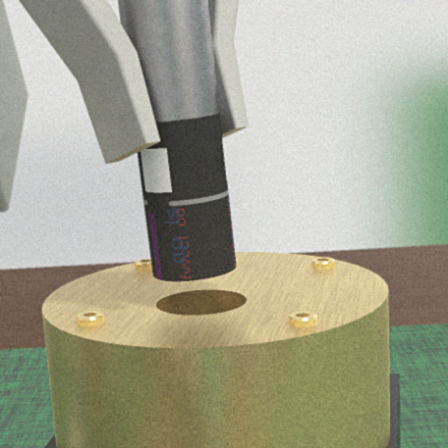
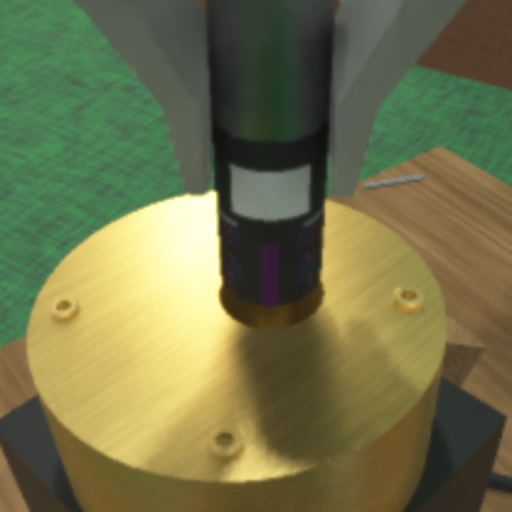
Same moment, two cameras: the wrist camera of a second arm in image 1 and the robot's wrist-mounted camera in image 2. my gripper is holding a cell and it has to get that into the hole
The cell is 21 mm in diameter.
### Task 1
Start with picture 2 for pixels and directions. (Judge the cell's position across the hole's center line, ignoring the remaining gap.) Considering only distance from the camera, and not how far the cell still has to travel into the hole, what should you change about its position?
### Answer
Move it farther from the camera

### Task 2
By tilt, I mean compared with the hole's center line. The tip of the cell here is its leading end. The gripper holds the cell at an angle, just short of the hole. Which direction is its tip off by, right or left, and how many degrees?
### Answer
Left, 2 degrees

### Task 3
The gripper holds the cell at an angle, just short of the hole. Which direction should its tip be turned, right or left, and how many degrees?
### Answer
Right, 2 degrees

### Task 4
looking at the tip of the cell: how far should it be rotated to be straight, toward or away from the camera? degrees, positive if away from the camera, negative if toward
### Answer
-3°
